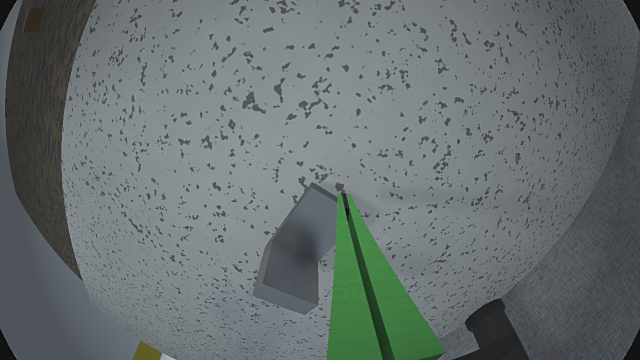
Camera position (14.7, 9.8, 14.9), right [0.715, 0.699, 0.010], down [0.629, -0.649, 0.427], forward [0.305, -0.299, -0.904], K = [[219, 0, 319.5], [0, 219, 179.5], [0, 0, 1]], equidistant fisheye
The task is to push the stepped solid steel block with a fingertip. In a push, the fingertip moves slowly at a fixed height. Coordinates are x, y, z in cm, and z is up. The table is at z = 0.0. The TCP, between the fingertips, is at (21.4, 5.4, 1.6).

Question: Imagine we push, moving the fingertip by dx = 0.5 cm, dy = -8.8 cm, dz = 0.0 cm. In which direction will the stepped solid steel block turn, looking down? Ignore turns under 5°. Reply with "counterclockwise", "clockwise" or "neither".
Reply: counterclockwise

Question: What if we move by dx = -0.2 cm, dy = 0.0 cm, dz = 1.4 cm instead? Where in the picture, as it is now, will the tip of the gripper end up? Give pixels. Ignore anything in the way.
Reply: (343, 208)
